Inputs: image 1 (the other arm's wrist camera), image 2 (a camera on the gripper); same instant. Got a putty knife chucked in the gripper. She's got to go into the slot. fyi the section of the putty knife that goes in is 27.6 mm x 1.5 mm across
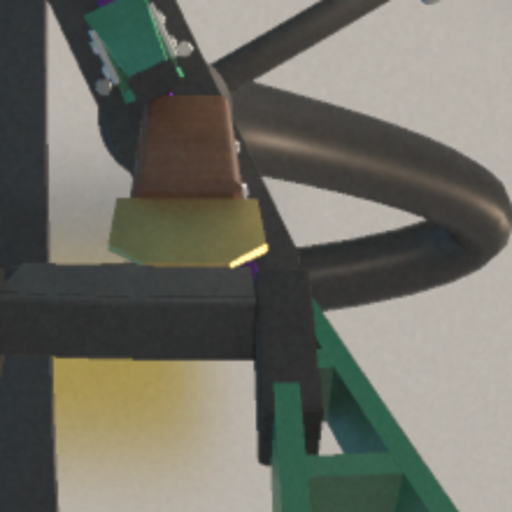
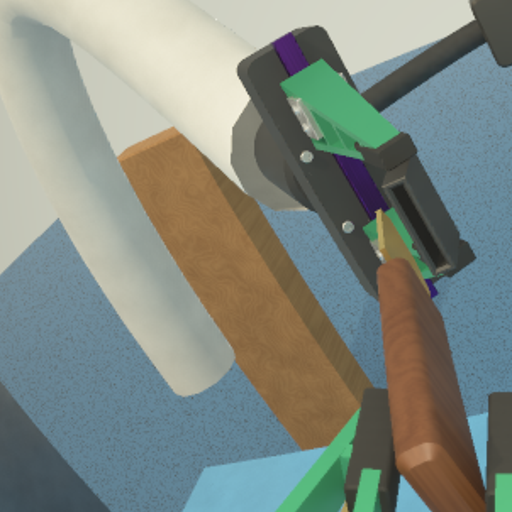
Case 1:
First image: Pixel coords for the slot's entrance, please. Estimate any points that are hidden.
[135, 290]
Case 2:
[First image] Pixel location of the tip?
[187, 265]
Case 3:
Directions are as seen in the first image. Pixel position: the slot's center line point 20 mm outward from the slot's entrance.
[143, 264]
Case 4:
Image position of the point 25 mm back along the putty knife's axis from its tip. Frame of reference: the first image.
[186, 215]
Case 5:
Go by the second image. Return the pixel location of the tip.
[401, 239]
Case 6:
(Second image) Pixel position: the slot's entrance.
[419, 228]
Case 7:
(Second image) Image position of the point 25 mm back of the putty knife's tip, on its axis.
[407, 279]
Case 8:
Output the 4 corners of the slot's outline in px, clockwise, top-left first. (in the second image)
[390, 190], [402, 185], [447, 265], [436, 270]
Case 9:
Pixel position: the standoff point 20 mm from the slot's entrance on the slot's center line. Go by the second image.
[413, 260]
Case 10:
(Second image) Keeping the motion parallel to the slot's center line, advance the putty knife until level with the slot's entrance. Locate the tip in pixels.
[408, 209]
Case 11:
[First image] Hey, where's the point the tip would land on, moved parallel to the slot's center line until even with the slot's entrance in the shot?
[184, 291]
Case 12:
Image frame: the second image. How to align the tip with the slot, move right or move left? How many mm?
Right, 5 mm
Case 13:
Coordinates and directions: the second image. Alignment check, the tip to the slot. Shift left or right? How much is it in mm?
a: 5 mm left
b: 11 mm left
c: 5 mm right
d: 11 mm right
c
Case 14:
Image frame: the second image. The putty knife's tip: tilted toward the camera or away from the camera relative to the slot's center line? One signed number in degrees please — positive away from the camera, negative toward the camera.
6
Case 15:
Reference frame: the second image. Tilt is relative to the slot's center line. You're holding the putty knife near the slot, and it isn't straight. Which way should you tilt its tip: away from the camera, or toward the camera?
toward
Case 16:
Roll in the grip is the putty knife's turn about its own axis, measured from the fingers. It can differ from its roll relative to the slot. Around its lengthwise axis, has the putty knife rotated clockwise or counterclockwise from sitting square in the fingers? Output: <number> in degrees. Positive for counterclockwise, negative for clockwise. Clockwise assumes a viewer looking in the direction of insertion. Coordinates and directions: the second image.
27
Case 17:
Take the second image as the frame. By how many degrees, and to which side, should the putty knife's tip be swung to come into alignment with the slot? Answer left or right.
9 degrees, right
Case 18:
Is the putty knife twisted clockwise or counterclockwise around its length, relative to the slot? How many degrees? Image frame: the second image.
0 degrees
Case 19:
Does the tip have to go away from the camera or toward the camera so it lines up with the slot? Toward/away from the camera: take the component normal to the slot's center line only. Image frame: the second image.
Away
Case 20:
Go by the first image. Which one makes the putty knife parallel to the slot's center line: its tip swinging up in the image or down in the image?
Up
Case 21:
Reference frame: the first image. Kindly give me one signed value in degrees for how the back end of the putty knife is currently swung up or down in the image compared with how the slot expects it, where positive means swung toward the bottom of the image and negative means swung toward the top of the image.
-11°
